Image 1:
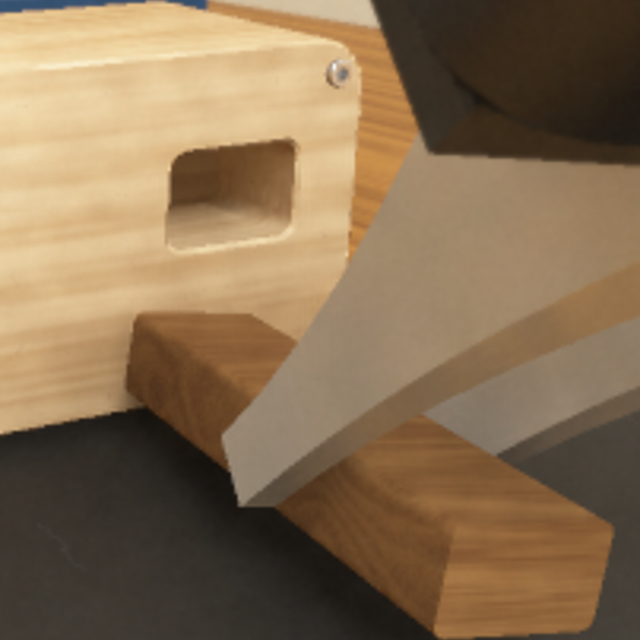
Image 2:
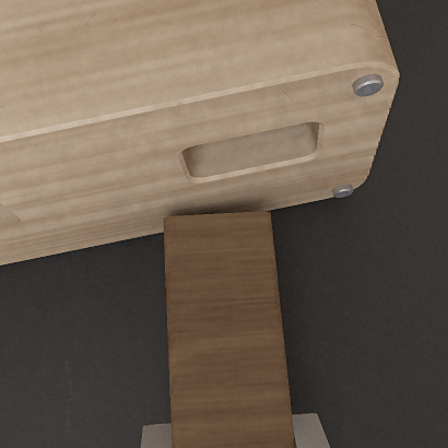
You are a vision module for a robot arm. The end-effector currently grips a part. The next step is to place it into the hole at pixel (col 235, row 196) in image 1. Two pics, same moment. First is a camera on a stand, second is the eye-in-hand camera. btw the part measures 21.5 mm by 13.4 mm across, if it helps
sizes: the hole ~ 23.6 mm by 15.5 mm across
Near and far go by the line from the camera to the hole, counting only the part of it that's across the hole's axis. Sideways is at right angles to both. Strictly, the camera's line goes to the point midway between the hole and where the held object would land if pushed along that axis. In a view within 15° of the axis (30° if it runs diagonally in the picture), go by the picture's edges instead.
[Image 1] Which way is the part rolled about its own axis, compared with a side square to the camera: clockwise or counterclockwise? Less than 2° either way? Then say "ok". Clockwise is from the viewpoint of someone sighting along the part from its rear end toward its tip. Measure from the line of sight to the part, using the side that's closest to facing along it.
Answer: counterclockwise
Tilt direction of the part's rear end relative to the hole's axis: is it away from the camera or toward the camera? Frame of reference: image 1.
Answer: toward
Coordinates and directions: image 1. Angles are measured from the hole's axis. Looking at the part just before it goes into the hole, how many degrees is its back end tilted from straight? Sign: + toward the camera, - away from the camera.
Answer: +6.2°
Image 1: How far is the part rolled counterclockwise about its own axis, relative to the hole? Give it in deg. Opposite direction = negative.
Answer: -7.6
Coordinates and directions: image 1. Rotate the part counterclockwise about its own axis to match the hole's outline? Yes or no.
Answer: yes
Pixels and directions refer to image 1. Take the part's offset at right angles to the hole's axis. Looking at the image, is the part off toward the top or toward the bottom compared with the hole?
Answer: It's off toward the bottom of the image.
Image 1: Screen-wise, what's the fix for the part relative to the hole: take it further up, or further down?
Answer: Take it further up on the screen.
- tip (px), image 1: (190, 353)
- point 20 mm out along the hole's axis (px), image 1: (316, 229)
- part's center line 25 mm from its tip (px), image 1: (274, 409)
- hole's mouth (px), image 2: (252, 154)
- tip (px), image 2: (216, 224)
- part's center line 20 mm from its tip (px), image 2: (223, 322)
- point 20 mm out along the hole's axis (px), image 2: (276, 264)
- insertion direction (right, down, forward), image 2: [-0.18, -0.92, 0.36]
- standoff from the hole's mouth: 0.0038 m
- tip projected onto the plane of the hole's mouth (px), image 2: (213, 207)
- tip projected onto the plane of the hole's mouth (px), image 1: (177, 345)
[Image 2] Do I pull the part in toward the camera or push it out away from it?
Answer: Pull it in toward the camera, 23.5 mm.
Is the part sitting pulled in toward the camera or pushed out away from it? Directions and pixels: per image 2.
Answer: Pushed out away from the camera, 23.5 mm.
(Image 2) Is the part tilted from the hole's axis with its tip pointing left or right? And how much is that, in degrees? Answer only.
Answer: 6.3° right
